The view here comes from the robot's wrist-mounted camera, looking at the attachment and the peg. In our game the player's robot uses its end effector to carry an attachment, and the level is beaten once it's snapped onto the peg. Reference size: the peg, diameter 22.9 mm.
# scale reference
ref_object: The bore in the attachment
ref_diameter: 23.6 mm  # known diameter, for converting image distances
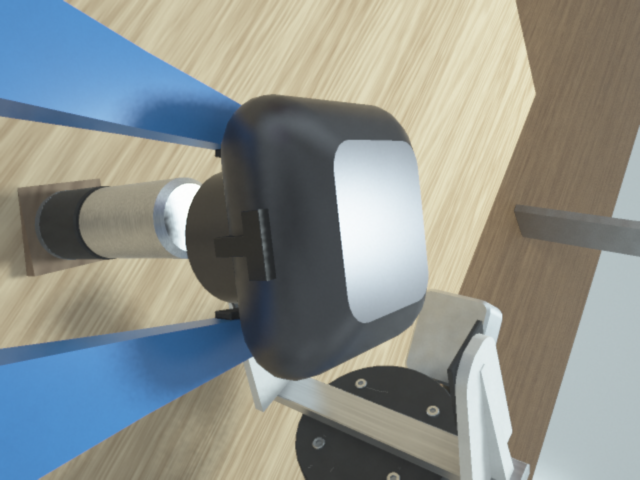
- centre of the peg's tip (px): [192, 217]
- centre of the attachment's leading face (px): [237, 236]
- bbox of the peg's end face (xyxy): [164, 183, 217, 251]
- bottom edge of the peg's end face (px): [193, 251]
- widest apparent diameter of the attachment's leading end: 133 px
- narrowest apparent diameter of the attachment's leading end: 98 px
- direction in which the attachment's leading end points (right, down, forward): [-0.78, 0.05, 0.62]
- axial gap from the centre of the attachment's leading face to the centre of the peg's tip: 18 mm

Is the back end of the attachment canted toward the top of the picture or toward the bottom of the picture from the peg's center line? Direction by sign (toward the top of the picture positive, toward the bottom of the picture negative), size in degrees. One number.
2

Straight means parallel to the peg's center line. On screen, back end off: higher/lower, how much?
Higher, 2°

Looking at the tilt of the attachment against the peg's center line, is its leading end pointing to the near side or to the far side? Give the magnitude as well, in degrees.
far side, 1 deg

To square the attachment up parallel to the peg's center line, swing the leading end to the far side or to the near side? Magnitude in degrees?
near side, 1 deg
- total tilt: 2 deg
